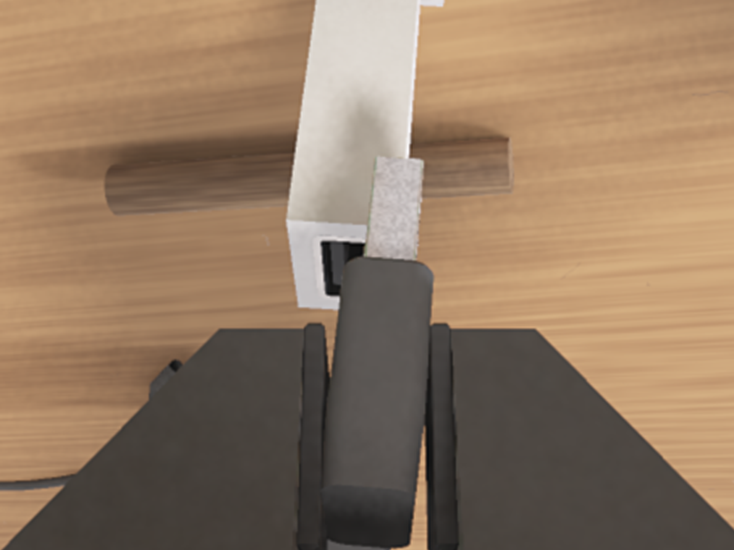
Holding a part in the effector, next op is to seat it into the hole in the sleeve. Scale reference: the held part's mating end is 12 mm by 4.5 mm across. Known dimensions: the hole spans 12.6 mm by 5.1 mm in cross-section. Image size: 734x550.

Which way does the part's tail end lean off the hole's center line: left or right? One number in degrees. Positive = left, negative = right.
1

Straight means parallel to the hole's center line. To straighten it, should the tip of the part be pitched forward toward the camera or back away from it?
The tip should be pitched forward toward the camera.

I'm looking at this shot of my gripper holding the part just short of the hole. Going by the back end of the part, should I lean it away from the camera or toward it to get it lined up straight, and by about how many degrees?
Away from the camera, 3°

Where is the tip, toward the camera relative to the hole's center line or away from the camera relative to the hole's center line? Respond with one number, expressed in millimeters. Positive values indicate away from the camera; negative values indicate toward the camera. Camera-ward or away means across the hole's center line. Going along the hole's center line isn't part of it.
-16.3

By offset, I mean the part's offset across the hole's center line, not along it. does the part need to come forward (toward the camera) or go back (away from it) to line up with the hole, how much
back, 16.3 mm

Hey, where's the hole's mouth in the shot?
[345, 270]

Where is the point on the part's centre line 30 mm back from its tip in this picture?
[370, 490]

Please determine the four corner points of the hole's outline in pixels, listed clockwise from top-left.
[319, 239], [368, 242], [368, 298], [325, 295]

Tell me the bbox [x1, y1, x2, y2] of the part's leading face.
[374, 154, 423, 232]

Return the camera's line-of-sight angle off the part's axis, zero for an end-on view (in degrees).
53°

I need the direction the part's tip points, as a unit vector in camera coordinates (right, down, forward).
[0.09, -0.86, 0.50]

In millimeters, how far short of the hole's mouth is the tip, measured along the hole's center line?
0.5 mm

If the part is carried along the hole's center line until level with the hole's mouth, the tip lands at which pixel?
[398, 191]
